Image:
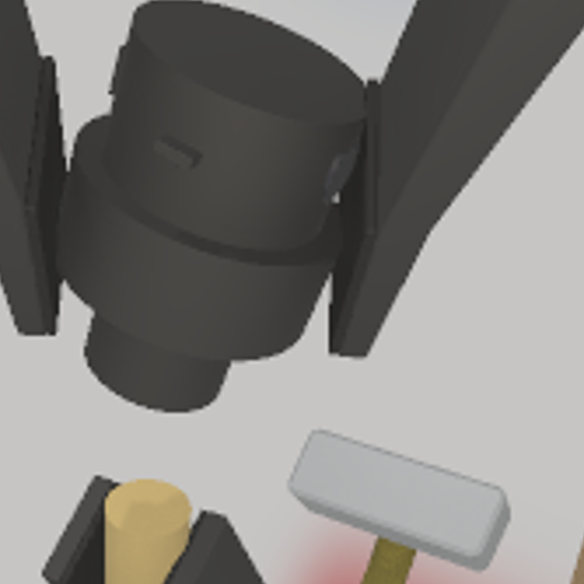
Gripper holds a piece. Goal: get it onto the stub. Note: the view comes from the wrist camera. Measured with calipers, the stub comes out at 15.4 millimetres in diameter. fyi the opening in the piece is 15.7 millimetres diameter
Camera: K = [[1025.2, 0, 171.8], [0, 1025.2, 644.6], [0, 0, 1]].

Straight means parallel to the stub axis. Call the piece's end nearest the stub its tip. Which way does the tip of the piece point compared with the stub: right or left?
Left

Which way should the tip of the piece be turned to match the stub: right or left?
Right
